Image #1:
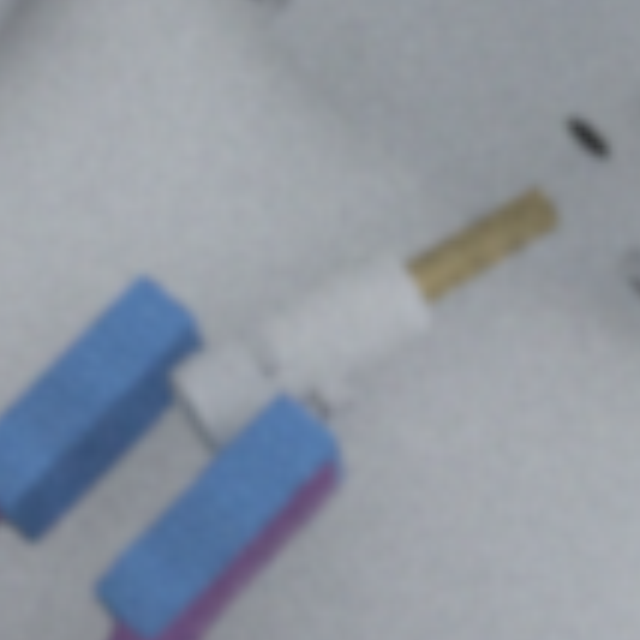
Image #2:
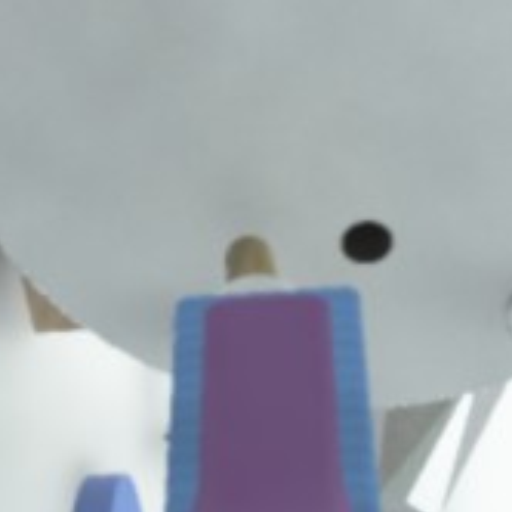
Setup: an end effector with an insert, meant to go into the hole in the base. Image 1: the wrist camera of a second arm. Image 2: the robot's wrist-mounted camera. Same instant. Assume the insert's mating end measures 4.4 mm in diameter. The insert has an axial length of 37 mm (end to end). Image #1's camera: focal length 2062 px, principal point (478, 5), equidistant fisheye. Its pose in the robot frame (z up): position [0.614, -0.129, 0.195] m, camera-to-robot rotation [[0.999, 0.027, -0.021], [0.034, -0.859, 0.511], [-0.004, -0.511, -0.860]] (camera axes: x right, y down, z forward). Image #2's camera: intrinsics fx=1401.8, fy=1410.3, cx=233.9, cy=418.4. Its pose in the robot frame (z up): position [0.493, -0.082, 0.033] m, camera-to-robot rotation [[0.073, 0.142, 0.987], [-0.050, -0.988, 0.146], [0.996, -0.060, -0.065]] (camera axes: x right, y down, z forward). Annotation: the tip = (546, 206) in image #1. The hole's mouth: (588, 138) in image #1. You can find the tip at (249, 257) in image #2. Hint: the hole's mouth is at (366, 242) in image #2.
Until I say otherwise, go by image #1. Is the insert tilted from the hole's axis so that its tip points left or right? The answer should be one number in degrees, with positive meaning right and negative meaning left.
15
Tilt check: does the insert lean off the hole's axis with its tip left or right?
Right
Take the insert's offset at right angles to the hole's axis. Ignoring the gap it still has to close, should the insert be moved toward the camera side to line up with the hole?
Yes
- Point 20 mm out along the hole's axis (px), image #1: (435, 302)
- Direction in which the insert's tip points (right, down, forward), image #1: [0.82, -0.45, 0.34]
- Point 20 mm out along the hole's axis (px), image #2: (382, 387)
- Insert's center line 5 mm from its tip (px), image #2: (251, 278)
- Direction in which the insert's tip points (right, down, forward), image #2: [-0.04, -0.47, 0.88]
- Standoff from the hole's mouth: 3 mm
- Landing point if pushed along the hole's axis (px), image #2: (249, 236)
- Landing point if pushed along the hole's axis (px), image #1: (569, 182)
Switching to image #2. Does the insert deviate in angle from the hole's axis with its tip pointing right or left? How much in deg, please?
Left, 4°
